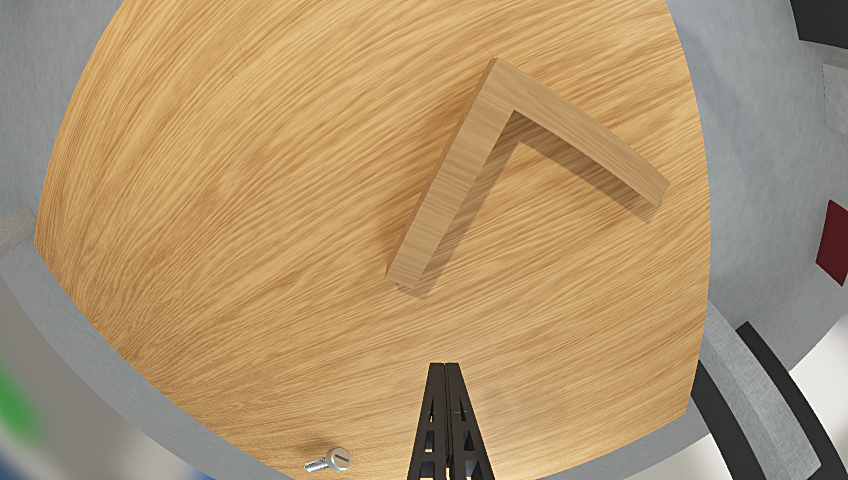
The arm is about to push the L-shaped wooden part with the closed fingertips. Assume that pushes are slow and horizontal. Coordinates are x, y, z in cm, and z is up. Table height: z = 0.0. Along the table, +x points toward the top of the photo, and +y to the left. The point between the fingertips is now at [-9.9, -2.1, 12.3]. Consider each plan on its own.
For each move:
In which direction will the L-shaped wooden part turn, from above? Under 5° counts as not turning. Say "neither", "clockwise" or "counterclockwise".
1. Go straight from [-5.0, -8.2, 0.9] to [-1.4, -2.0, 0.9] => neither
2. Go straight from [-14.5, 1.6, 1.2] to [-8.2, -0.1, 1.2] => clockwise
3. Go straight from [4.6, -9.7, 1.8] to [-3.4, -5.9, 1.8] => counterclockwise
